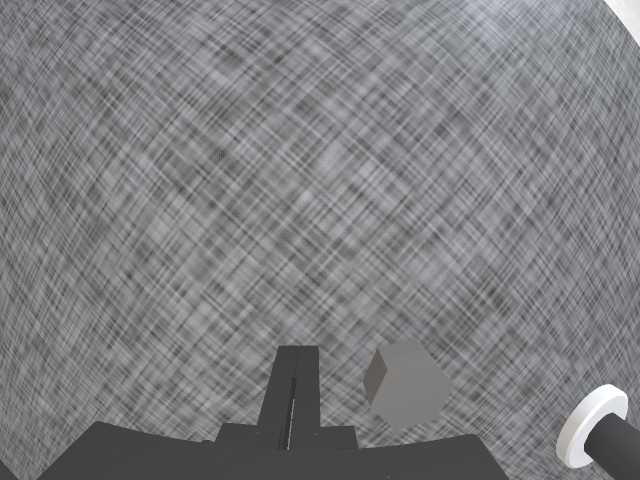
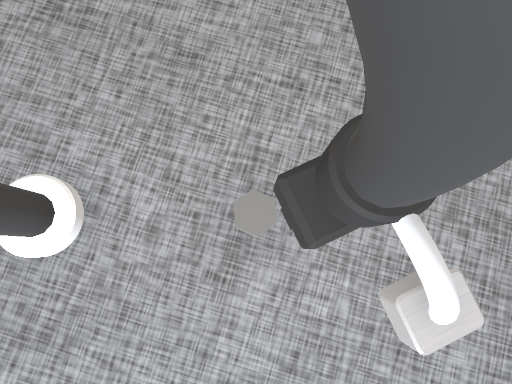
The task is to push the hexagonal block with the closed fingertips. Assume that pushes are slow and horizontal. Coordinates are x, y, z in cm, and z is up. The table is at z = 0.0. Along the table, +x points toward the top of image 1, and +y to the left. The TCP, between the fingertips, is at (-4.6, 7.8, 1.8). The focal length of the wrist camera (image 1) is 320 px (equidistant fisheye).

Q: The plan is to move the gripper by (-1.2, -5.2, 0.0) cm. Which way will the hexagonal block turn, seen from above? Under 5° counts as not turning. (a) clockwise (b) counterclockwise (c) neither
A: a

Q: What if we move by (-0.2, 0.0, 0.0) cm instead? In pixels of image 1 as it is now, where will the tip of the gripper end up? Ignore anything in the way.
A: (299, 359)

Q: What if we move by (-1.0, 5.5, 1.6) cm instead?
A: (197, 378)
